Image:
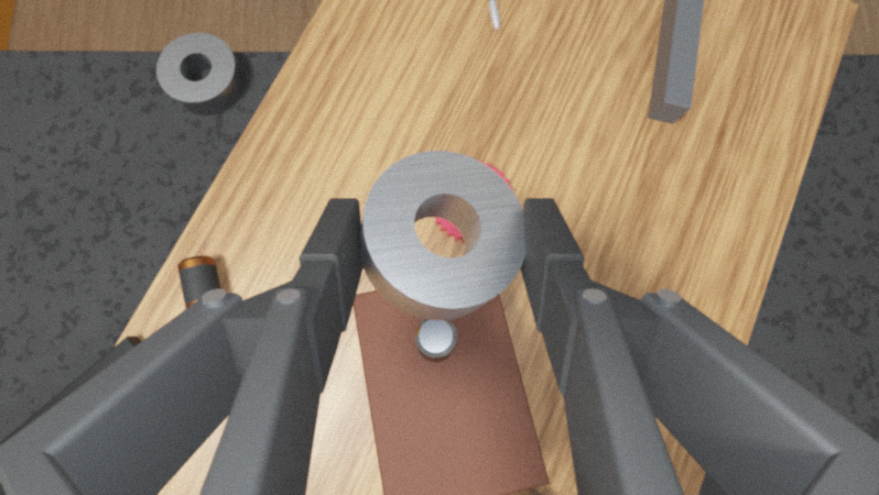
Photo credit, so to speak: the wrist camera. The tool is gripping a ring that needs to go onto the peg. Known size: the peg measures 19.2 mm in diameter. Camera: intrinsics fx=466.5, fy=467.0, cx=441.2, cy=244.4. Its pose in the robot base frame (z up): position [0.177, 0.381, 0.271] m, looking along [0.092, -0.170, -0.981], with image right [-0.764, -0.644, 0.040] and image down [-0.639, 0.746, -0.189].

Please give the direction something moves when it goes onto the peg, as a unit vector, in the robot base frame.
[-0.12, 0.09, -0.99]
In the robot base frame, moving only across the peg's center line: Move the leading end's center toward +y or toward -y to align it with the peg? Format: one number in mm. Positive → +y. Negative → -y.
15.1
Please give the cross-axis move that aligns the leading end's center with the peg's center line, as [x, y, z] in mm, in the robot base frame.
[-12.7, 15.1, 2.8]
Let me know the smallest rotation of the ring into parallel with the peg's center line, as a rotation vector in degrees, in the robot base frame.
[-8, 9, 2]
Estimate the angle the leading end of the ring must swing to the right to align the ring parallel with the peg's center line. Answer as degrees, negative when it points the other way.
12.5
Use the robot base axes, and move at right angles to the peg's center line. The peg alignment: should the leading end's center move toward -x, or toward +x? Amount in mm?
-x, 12.7 mm
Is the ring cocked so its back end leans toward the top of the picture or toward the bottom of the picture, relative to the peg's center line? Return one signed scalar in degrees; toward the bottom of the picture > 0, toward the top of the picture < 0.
-0.6
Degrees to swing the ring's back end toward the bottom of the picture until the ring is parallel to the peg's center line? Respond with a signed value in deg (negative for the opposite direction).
0.6
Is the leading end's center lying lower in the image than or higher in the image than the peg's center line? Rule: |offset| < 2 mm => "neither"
higher
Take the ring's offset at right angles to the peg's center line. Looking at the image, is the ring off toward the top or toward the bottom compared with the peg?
It's off toward the top of the image.
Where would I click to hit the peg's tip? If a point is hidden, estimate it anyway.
(435, 335)
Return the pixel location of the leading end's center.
(435, 245)
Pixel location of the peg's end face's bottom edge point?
(435, 352)
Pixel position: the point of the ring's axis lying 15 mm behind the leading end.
(445, 229)
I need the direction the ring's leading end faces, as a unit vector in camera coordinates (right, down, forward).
[-0.23, 0.33, 0.92]
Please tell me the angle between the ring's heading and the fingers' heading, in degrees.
50.2 degrees
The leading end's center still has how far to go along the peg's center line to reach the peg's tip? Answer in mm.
Can't tell exactly from nearly end-on: roughly 50 to 73 mm. A side view would settle it.
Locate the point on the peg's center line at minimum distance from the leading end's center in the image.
(435, 304)
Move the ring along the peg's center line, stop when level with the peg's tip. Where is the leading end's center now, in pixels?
(435, 292)
